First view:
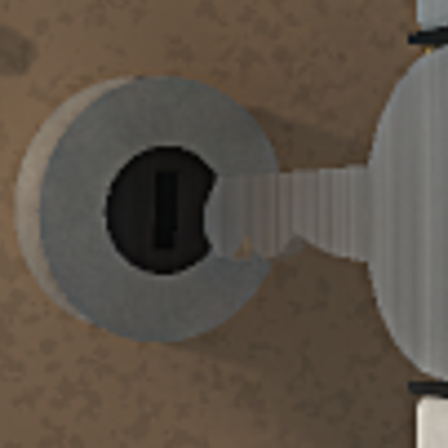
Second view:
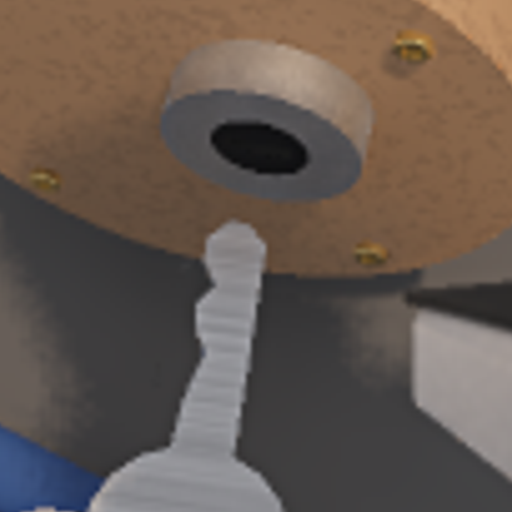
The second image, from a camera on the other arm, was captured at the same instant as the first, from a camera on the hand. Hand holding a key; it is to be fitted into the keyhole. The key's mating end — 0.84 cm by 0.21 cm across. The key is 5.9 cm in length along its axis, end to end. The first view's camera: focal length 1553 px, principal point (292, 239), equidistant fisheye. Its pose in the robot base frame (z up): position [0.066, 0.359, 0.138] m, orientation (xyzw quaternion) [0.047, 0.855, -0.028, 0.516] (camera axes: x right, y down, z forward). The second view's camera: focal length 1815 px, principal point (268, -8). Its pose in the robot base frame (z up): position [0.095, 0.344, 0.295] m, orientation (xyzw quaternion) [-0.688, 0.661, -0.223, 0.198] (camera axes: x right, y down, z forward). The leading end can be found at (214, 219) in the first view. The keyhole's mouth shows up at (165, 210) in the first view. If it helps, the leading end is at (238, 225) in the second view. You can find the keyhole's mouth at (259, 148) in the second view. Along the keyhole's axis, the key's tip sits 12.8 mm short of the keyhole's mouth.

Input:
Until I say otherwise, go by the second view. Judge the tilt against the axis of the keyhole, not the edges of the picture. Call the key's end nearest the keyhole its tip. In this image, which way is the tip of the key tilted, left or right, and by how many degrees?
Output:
Left, 5 degrees
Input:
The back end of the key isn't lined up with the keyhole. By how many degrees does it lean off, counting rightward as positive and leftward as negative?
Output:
+5°
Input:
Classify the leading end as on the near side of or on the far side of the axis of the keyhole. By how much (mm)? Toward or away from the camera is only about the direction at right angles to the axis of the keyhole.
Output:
0.0 mm
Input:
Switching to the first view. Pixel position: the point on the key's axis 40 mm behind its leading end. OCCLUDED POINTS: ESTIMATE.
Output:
(425, 214)
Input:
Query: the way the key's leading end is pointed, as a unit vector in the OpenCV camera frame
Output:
[-0.47, 0.00, 0.88]
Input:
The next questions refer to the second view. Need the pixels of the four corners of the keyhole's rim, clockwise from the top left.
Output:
(229, 136), (291, 150), (290, 159), (229, 146)
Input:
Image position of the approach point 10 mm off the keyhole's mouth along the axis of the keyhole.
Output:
(243, 208)
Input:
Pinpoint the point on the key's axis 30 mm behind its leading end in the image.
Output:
(205, 430)
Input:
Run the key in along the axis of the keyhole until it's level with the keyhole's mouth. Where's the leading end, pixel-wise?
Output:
(259, 148)
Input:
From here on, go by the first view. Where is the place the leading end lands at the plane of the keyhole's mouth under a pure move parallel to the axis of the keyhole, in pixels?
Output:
(165, 210)
